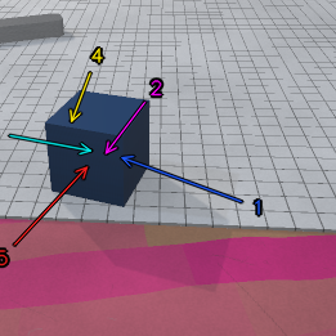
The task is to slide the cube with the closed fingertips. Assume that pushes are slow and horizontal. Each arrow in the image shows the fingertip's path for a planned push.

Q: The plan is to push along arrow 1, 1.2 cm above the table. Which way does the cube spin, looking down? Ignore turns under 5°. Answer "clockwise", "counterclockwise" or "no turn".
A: no turn
